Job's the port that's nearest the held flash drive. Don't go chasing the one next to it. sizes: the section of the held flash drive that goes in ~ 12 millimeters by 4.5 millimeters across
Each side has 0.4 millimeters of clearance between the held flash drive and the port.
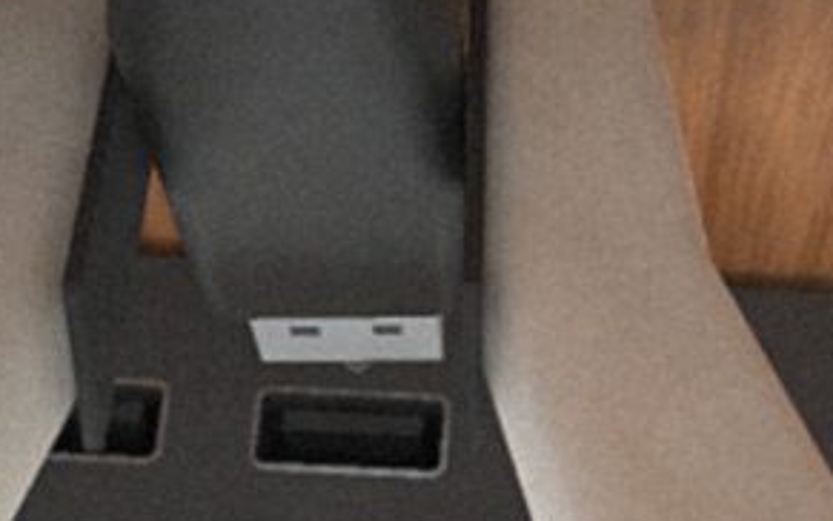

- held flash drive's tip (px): [354, 329]
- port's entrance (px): [350, 431]
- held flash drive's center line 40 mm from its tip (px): [295, 54]
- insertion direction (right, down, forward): [-0.09, 0.49, 0.87]
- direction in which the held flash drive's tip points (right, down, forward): [-0.06, 0.48, 0.87]
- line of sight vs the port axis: 19°
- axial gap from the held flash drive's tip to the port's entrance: 8.2 mm
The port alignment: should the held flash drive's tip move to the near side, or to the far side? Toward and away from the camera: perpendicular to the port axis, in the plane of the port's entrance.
near side
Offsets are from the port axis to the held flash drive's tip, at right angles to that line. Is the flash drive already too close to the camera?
No
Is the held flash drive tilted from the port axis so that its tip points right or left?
right
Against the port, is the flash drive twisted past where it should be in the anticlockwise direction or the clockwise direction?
anticlockwise
